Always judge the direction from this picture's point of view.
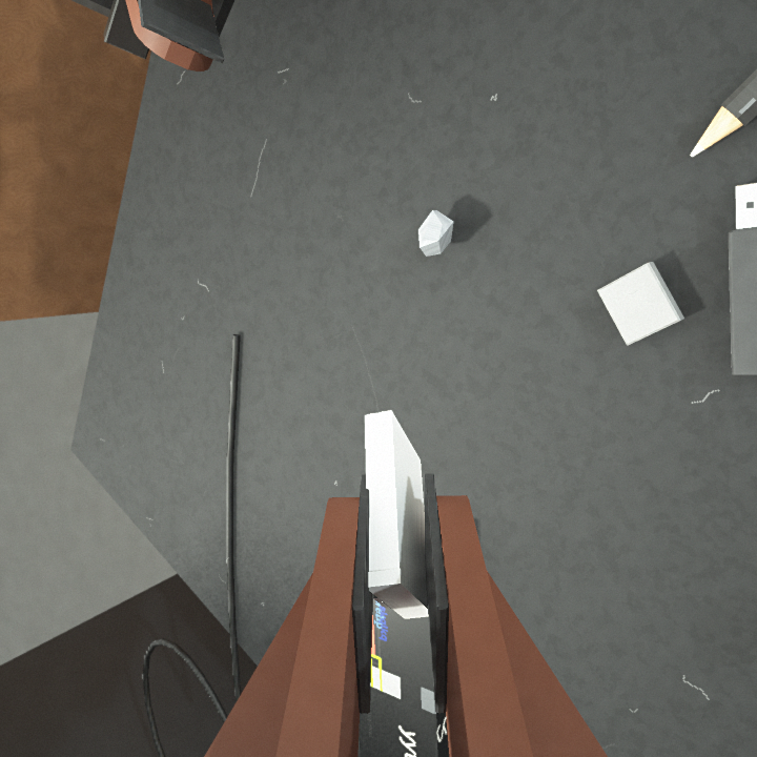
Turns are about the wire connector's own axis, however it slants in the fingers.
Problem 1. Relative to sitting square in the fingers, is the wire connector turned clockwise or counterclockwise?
Counterclockwise
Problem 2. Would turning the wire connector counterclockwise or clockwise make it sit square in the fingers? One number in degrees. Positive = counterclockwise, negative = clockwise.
-15
